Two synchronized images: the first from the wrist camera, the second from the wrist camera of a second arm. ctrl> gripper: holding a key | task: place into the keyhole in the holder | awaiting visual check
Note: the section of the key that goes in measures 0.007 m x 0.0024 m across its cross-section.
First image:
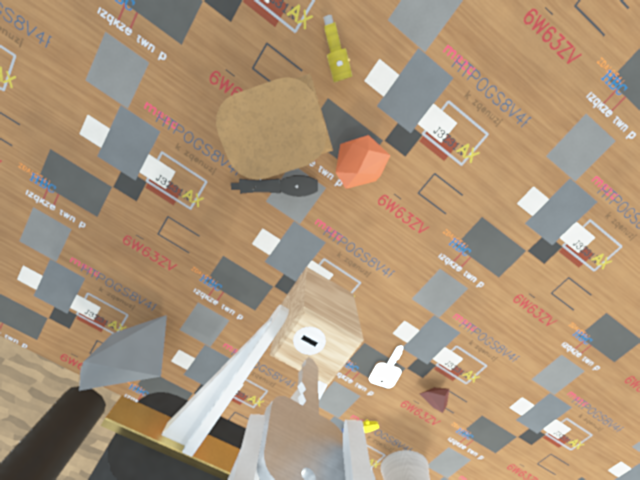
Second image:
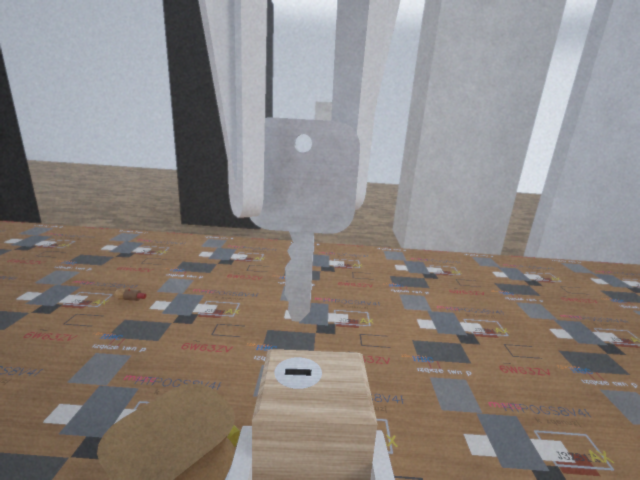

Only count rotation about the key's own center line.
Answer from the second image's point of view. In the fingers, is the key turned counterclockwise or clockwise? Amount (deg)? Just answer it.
31° clockwise
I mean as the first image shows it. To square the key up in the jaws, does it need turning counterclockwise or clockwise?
Counterclockwise
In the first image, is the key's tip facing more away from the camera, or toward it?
Away
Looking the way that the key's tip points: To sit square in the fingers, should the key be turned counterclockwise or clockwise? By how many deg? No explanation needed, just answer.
31° counterclockwise
